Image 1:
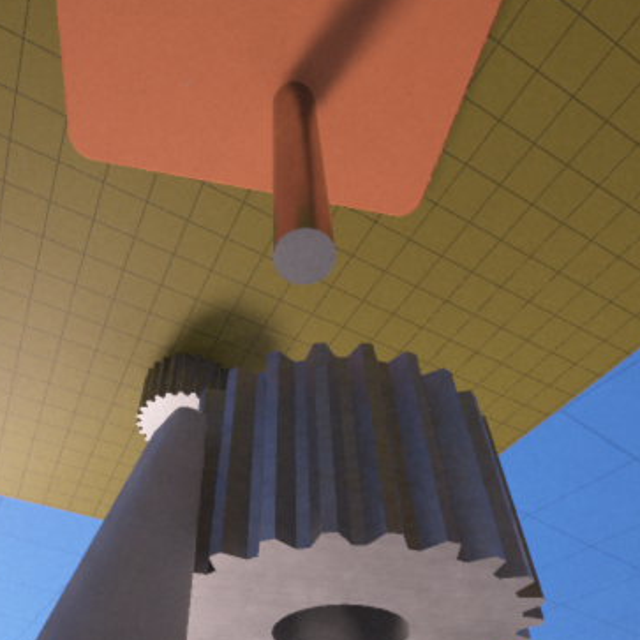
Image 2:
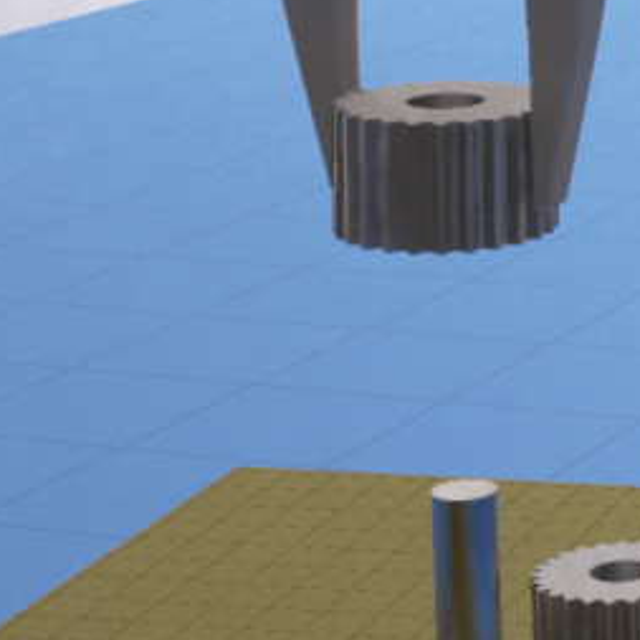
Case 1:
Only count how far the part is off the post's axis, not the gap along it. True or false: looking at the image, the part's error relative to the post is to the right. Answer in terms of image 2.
False
